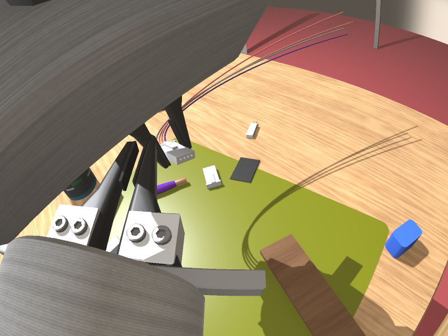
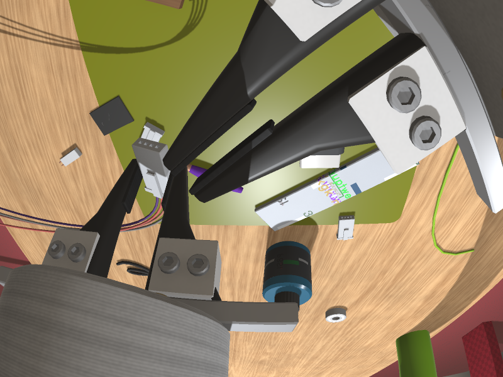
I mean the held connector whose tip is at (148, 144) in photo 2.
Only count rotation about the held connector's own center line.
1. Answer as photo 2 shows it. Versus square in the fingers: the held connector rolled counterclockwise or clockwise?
Clockwise
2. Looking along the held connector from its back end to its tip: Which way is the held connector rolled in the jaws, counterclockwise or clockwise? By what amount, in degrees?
Counterclockwise, 20°
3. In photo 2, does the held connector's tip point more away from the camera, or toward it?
Toward
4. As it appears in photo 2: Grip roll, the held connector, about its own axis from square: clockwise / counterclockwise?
Clockwise
